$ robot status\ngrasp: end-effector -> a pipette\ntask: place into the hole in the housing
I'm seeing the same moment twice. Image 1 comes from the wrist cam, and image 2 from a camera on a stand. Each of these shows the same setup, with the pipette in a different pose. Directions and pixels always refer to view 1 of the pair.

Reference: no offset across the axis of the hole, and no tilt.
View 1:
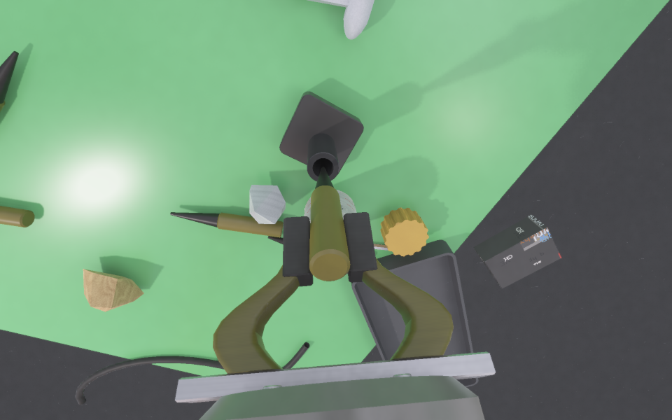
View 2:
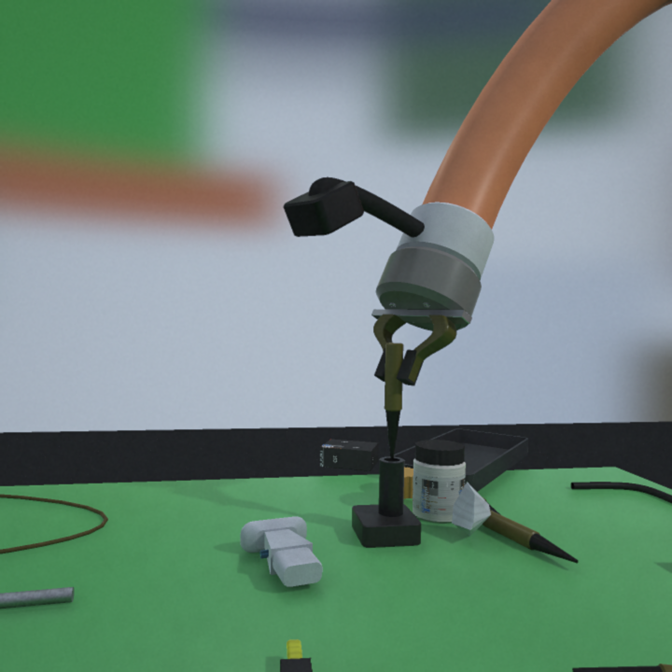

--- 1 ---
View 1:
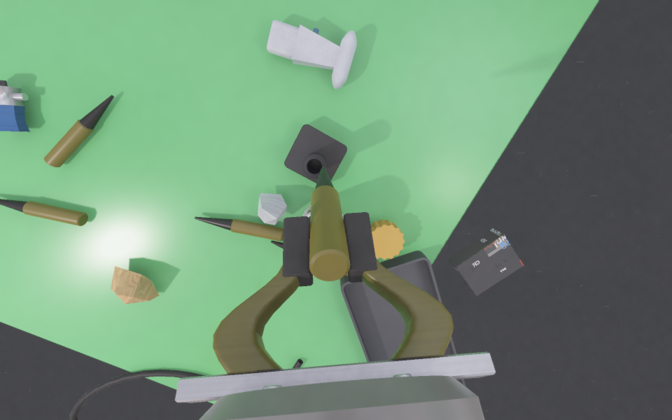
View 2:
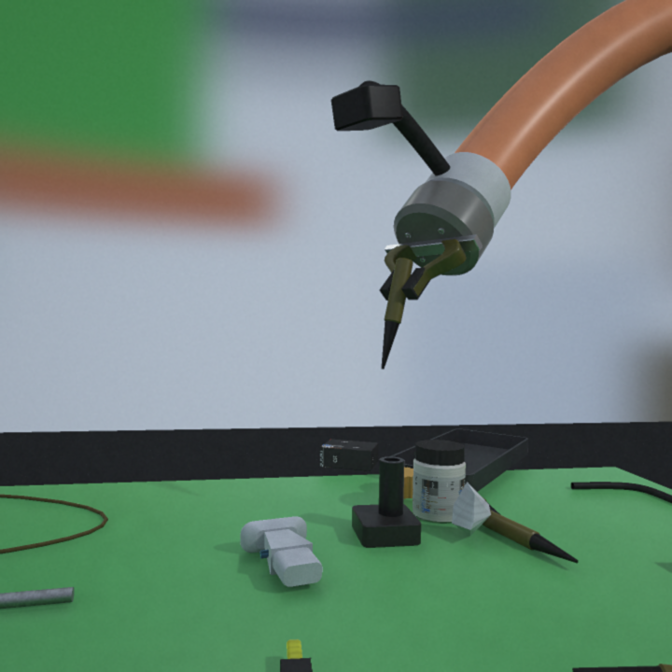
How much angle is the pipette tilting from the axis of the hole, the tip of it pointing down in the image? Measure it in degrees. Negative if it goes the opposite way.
-16
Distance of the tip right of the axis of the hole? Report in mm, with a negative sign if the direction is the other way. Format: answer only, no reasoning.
7.3
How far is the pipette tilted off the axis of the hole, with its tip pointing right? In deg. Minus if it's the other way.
-2
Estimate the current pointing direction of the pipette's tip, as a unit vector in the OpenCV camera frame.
[-0.06, -0.49, 0.87]
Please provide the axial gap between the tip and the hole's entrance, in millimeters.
67.1 mm

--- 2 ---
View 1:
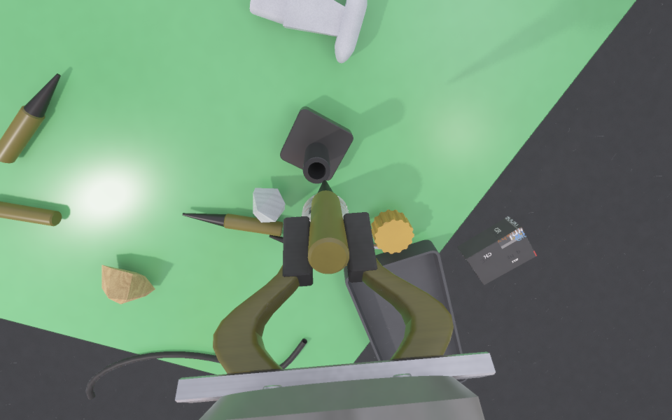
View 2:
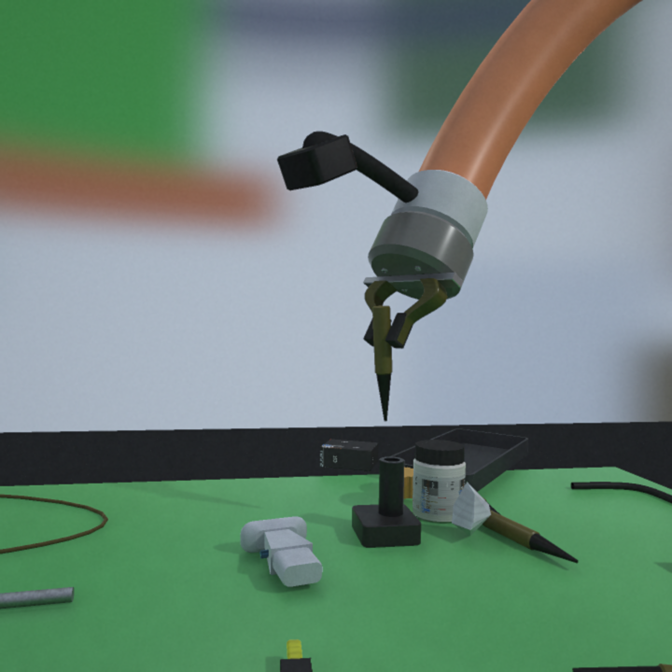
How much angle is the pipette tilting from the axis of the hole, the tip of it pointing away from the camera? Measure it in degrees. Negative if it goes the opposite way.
5
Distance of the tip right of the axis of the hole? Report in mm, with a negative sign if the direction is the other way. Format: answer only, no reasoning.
4.6
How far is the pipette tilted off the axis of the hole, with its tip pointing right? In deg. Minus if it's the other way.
0
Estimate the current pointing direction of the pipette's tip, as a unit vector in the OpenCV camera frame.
[-0.05, -0.36, 0.93]
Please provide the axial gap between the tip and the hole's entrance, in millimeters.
28.4 mm

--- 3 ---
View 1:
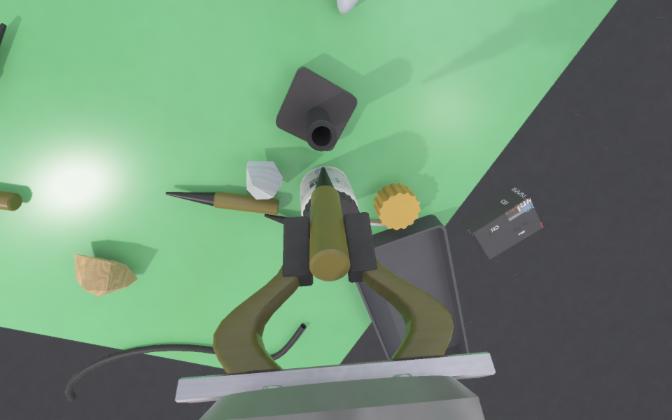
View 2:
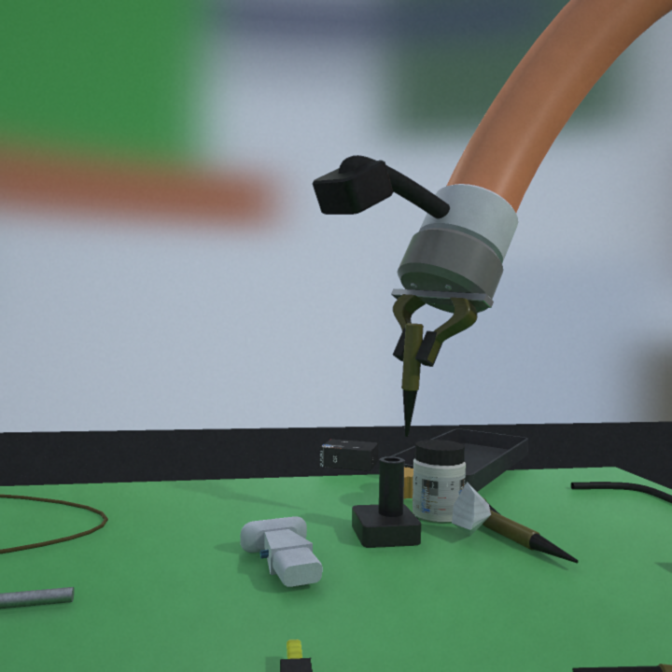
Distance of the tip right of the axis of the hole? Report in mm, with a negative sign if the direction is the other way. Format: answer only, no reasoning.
-4.1
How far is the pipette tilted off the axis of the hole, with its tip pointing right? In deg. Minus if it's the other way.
4
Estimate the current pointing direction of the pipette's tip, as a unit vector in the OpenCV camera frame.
[-0.06, -0.49, 0.87]
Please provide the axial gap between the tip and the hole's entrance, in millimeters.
15.7 mm

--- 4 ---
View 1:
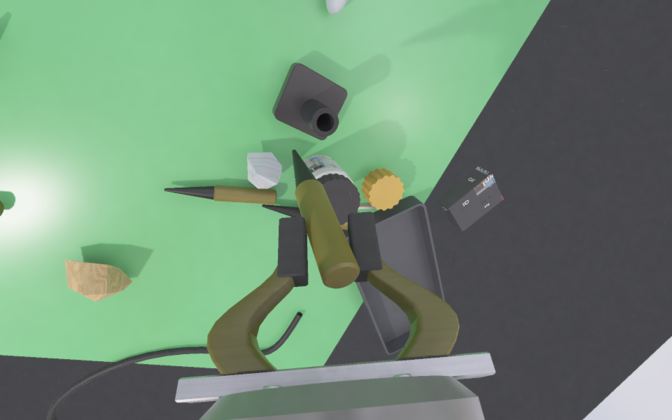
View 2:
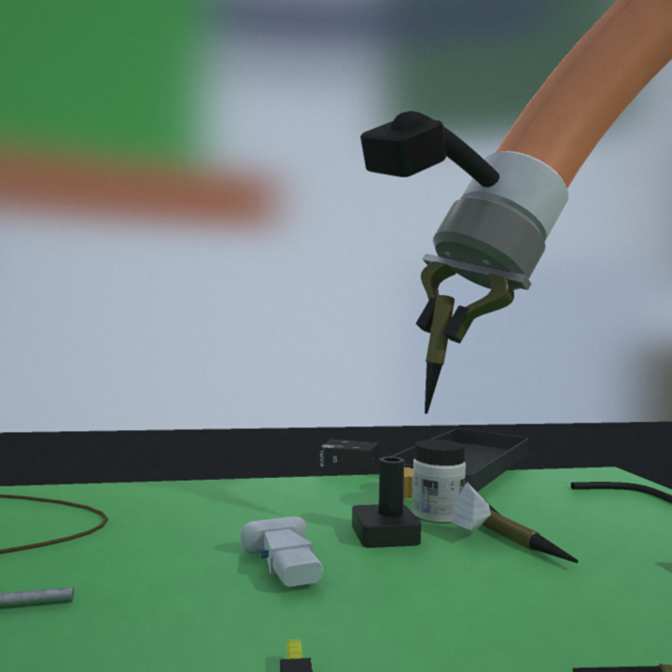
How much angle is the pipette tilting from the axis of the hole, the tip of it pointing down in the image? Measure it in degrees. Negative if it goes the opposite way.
-13
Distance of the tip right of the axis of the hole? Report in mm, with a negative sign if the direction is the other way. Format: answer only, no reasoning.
-27.4
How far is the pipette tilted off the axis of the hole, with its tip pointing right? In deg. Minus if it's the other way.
-1
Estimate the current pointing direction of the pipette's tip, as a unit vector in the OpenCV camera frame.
[-0.29, -0.63, 0.72]
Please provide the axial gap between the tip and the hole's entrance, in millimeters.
37.7 mm
